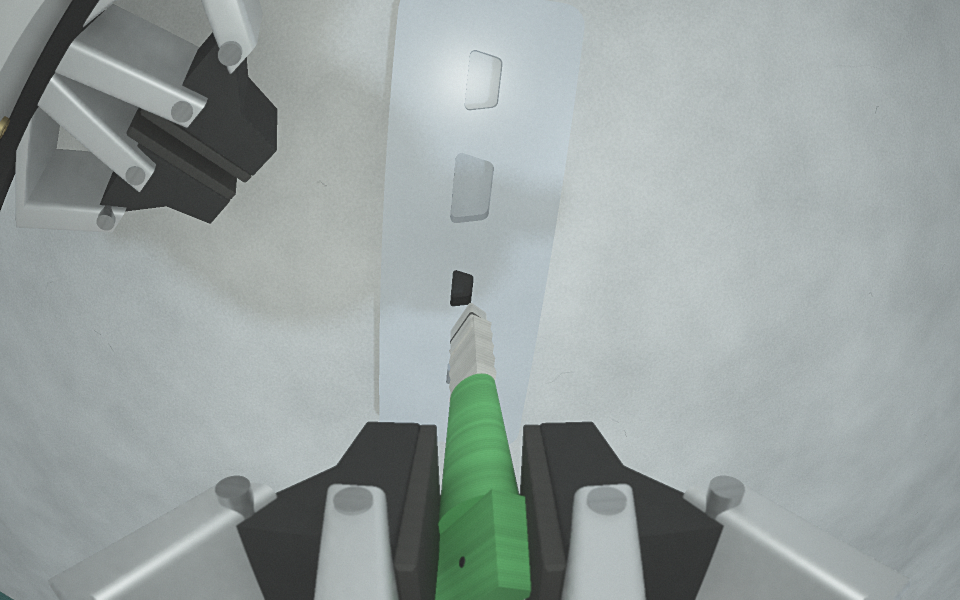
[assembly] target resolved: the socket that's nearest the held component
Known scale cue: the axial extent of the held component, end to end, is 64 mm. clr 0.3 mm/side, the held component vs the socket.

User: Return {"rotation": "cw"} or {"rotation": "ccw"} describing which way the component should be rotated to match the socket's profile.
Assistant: {"rotation": "ccw"}

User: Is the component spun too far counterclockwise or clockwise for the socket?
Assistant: Clockwise

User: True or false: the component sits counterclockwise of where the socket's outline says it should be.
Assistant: False.

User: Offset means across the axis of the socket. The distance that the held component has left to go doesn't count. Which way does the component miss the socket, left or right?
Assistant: right

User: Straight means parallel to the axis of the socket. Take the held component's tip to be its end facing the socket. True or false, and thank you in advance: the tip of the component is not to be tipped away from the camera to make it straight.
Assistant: False

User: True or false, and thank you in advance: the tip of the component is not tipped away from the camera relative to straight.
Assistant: True

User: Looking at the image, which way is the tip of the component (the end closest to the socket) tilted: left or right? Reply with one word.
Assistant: left

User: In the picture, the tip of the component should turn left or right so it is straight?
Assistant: right
